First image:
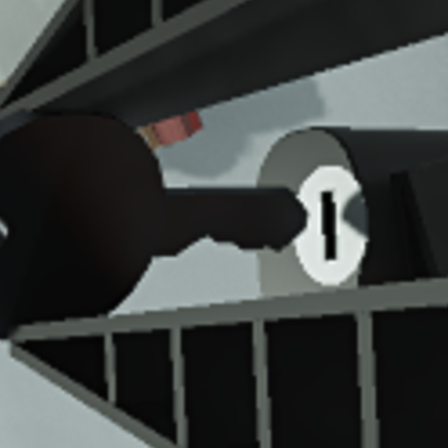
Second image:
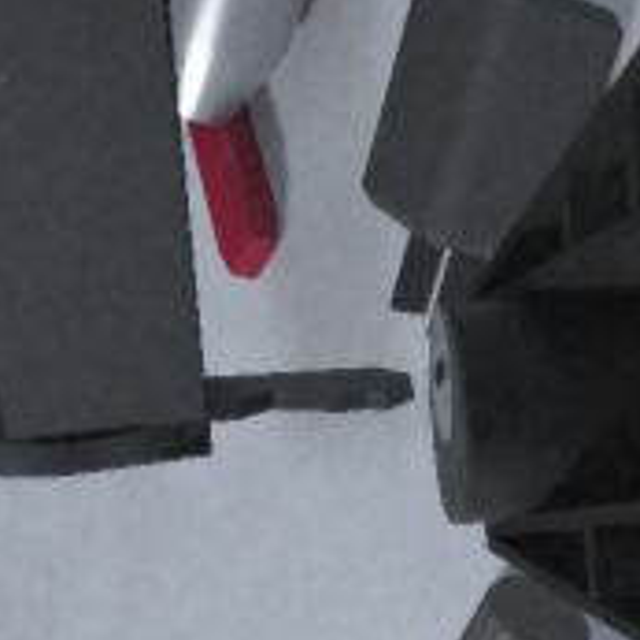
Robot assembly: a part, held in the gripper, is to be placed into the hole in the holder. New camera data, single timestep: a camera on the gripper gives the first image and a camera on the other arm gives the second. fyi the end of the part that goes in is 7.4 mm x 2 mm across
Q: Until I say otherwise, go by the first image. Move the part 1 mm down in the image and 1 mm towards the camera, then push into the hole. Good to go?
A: Not yet. Roll the part 30° counterclockwise, as seen from its rear end. Then make that move, and slide it straight in.

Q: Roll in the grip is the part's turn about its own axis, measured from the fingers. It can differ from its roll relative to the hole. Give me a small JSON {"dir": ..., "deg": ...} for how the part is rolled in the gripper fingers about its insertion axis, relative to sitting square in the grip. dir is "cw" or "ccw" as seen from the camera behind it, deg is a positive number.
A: {"dir": "cw", "deg": 30}

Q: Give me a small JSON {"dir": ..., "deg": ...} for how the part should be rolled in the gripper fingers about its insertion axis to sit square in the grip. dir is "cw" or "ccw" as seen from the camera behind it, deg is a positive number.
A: {"dir": "ccw", "deg": 30}
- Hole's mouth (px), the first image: [329, 225]
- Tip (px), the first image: [303, 219]
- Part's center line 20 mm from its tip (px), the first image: [153, 223]
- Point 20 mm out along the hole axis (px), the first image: [181, 227]
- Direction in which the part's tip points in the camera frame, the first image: [0.86, -0.09, 0.50]
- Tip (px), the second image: [411, 386]
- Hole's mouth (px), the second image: [440, 371]
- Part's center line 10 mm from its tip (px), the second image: [308, 393]
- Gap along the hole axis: 3 mm
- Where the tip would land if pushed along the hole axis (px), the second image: [440, 384]
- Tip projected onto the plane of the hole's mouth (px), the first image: [323, 218]
